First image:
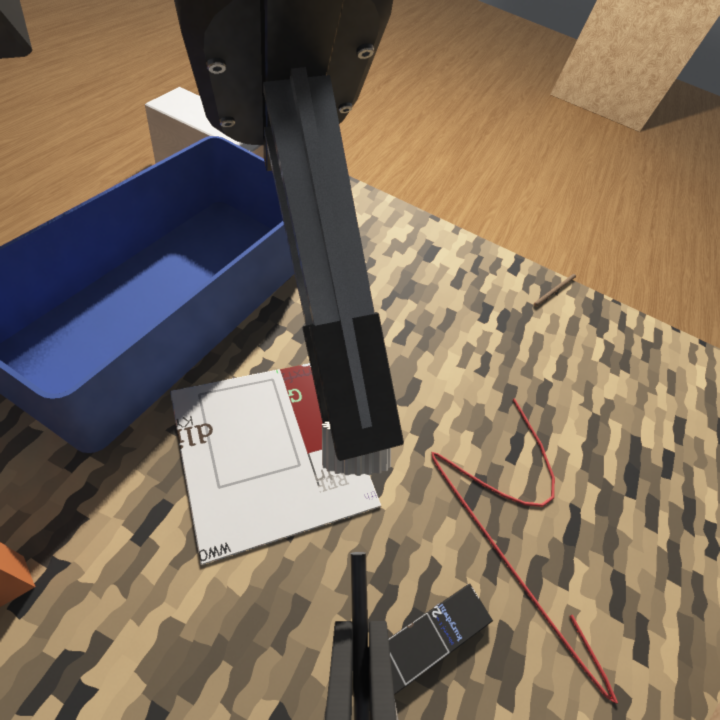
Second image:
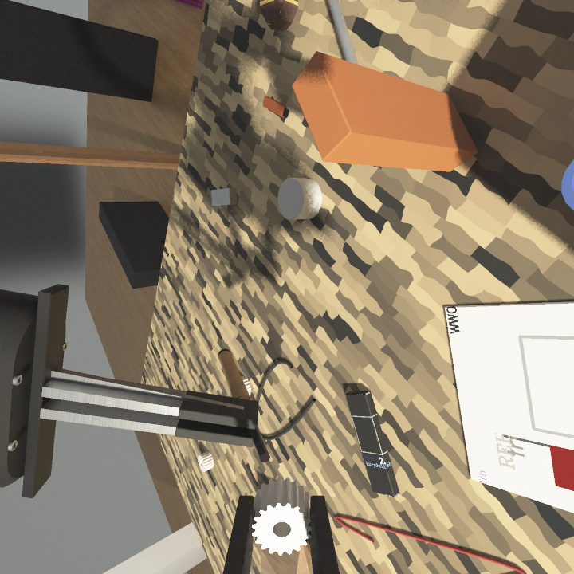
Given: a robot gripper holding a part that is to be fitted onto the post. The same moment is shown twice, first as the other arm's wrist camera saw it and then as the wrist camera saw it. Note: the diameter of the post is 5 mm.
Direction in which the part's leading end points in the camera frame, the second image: [-0.01, -0.20, 0.98]
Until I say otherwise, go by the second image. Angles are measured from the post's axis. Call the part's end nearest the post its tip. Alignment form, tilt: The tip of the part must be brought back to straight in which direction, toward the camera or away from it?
The tip must be brought back 7° toward the camera.
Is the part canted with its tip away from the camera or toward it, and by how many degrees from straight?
Tip away from the camera, 7°
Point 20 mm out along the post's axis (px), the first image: (356, 488)
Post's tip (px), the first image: (358, 553)
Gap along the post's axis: 27.4 mm
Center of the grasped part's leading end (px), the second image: (282, 501)
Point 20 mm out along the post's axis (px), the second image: (277, 488)
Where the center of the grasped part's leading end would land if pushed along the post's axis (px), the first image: (358, 553)
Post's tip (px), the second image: (265, 457)
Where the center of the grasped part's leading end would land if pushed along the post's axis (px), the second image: (265, 457)
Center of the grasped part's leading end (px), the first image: (356, 465)
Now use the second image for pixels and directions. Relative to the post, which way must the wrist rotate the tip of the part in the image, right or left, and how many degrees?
Left, 16 degrees
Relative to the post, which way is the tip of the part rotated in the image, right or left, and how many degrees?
Right, 16 degrees
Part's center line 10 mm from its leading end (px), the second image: (282, 521)
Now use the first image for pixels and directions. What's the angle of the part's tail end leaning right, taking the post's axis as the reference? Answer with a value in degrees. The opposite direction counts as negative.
2
